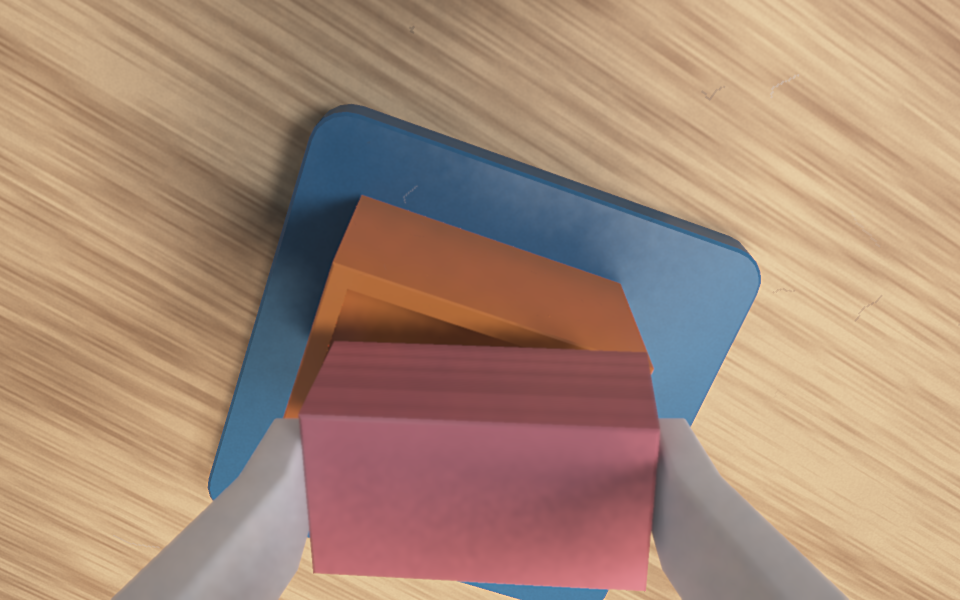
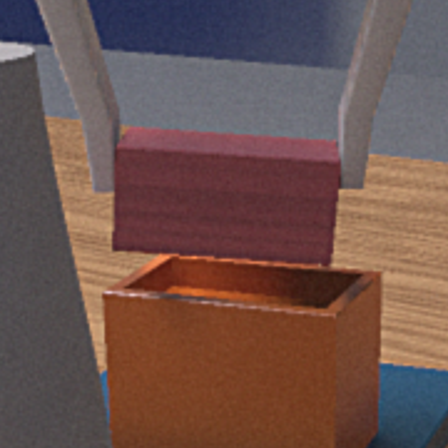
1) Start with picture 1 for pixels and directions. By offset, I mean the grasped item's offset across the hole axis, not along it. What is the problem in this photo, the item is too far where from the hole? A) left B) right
B
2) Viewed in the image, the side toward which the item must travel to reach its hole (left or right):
Left
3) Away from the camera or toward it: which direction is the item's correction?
Away from the camera.
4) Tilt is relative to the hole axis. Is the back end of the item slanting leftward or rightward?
It slants leftward.
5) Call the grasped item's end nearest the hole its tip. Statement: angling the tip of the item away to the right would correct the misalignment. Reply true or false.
false
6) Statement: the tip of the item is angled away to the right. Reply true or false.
true
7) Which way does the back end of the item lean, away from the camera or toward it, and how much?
Away from the camera, 3 degrees.
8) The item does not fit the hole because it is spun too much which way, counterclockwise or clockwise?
counterclockwise
